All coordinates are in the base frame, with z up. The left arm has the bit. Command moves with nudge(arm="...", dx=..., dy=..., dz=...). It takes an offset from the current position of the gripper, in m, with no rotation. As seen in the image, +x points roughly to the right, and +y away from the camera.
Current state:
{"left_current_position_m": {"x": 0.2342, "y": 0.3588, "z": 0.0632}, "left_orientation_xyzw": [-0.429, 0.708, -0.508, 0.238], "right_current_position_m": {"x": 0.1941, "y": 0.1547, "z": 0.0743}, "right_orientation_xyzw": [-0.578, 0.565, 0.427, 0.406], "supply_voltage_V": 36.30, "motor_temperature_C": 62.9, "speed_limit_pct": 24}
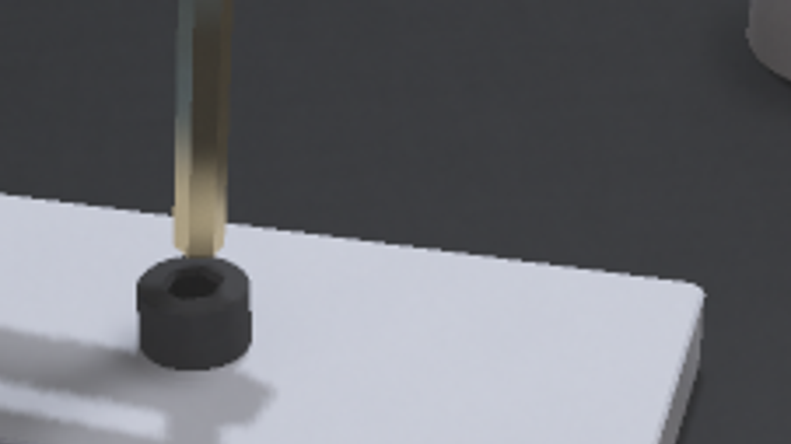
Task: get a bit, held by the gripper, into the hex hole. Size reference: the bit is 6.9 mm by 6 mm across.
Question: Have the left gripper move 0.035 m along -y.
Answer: nudge(arm="left", dx=0.0000, dy=-0.0350, dz=0.0000)
